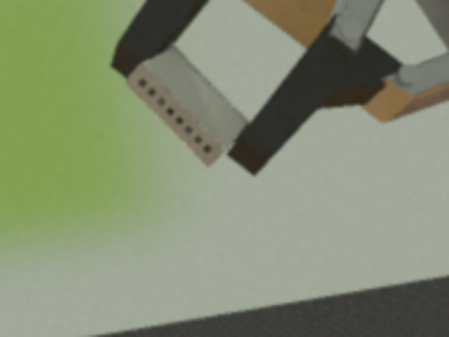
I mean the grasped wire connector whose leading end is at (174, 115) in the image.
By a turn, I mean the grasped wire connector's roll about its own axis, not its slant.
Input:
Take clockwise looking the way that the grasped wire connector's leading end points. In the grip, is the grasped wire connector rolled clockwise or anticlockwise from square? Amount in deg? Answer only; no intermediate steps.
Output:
anticlockwise, 8.3 degrees
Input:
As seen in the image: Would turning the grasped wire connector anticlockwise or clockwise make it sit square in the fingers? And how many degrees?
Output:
anticlockwise, 8.3 degrees
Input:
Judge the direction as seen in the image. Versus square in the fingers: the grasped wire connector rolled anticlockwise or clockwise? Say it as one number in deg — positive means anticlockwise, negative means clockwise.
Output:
-8.3
